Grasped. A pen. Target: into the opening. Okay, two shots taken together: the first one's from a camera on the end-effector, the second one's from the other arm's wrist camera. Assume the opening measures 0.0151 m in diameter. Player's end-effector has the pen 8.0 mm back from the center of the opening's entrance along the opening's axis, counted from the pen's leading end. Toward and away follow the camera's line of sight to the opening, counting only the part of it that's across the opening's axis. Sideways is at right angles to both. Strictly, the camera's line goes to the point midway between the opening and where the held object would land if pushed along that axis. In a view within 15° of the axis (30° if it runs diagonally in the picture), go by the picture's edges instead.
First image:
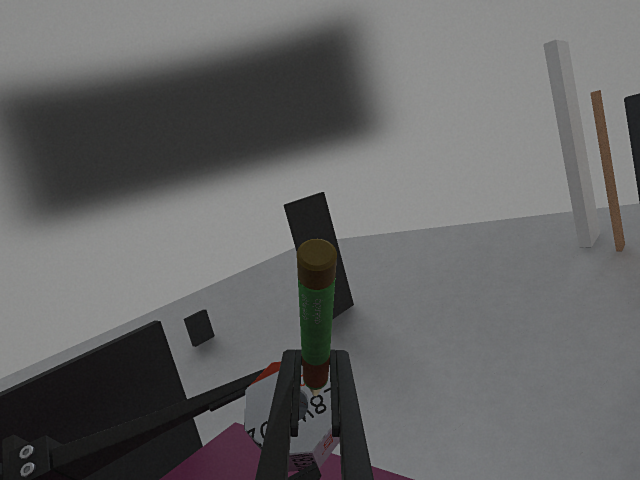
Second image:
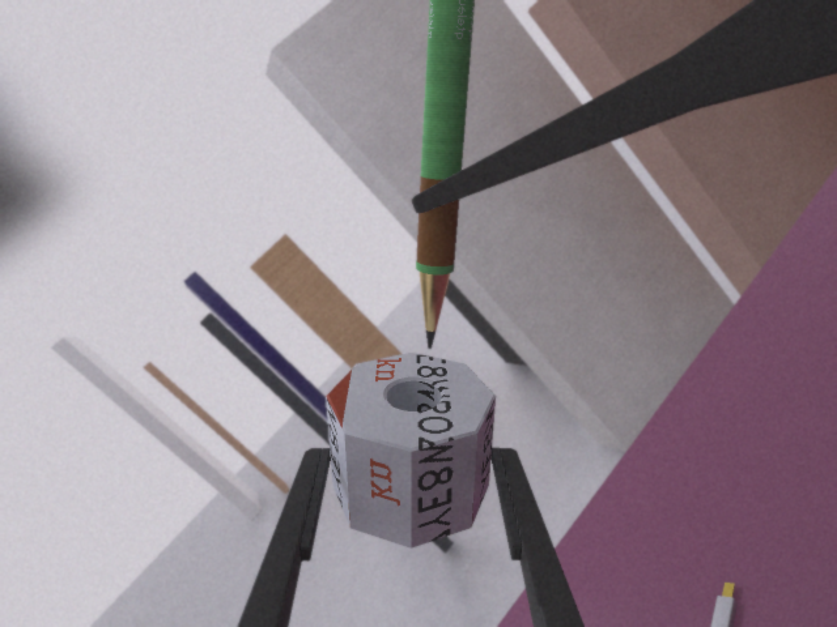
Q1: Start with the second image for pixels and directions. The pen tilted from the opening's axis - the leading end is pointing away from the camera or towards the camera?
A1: towards
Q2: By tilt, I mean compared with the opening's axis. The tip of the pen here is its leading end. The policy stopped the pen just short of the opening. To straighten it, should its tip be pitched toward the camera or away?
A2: Its tip should be pitched away from the camera.
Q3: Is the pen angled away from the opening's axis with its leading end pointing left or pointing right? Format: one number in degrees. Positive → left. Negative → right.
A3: +3
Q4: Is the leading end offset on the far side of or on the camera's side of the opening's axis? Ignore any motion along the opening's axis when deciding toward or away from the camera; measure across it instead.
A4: far side
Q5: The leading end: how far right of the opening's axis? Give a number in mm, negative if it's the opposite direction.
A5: +4.4
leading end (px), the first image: (315, 397)
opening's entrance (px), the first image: (291, 405)
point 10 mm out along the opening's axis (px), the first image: (288, 397)
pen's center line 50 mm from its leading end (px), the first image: (315, 349)
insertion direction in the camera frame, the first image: [0.09, 0.62, 0.78]
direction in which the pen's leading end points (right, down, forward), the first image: [-0.01, 0.62, 0.78]
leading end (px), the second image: (429, 348)
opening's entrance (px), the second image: (413, 393)
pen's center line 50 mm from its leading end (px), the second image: (441, 170)
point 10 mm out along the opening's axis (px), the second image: (413, 362)
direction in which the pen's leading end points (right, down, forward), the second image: [-0.05, 0.93, 0.36]
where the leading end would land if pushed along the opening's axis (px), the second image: (429, 372)
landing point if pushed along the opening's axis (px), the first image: (317, 403)
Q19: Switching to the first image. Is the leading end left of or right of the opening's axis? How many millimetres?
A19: right, 11.3 mm
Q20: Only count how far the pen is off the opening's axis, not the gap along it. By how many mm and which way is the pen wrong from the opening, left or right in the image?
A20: 11.3 mm right
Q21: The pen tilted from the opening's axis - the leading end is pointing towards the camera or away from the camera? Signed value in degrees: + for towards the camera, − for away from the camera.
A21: -2
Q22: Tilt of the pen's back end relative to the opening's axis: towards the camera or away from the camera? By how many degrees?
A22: towards, 2 degrees
